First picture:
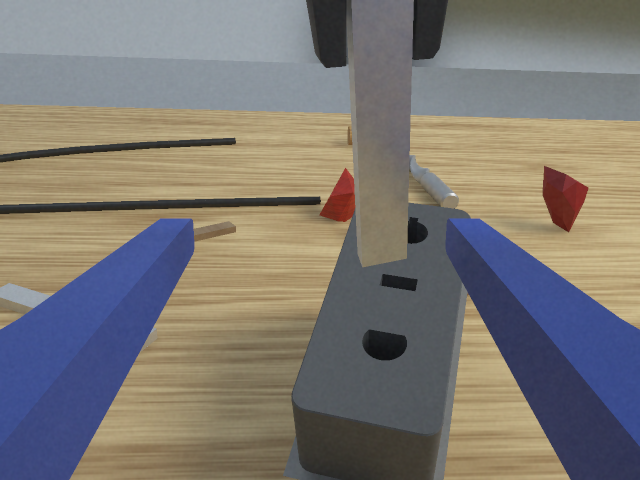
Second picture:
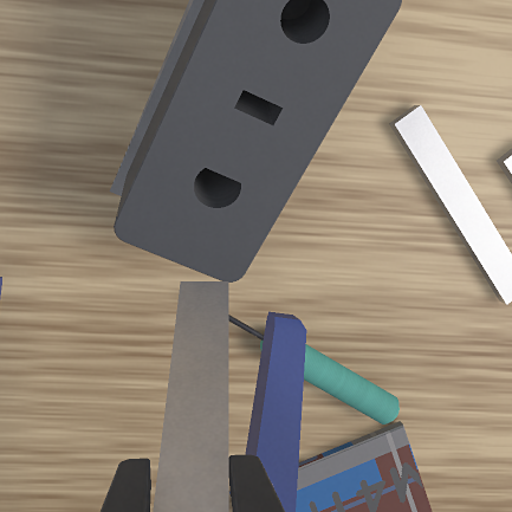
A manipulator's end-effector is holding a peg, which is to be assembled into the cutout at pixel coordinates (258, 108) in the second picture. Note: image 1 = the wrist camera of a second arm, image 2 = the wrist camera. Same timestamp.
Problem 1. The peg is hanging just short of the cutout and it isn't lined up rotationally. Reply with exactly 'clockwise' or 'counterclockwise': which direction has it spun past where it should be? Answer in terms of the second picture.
counterclockwise
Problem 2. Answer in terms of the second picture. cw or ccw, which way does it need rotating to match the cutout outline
cw
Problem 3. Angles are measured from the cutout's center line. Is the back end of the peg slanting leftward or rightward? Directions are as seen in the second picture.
It slants leftward.
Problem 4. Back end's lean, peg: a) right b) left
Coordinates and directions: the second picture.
b
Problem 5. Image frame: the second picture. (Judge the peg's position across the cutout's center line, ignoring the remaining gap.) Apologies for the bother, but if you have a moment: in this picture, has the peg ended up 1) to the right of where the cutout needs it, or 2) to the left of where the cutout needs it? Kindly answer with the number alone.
2
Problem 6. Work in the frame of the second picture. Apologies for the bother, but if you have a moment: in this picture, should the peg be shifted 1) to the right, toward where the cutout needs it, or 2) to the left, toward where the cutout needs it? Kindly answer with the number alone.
1
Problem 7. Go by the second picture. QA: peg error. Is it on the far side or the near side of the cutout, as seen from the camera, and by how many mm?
Far side, 25.7 mm
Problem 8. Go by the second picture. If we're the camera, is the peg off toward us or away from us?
away from us
